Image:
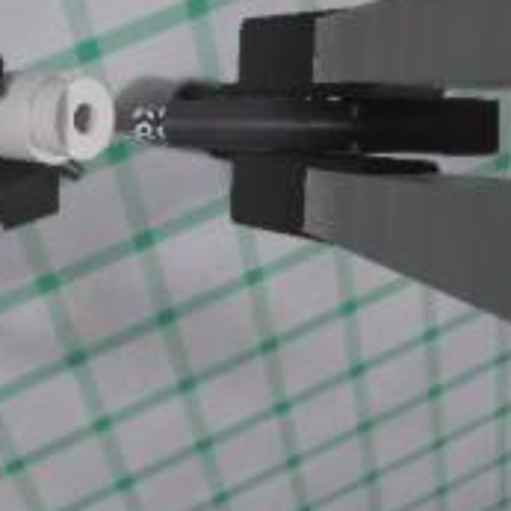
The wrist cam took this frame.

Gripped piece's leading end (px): [138, 123]
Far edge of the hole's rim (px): [96, 119]
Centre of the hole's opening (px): [85, 118]
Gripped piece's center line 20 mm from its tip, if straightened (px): [248, 129]
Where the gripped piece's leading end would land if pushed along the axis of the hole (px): [78, 119]
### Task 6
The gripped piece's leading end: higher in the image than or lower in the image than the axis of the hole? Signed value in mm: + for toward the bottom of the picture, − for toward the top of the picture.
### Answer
0.2
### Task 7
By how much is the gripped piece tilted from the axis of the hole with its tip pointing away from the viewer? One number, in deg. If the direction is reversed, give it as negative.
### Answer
-18
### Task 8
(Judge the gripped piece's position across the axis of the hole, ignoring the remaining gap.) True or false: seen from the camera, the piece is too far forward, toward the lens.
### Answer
True
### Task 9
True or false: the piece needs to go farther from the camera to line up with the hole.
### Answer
True
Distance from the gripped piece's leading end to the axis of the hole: 1.6 mm
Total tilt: 18°
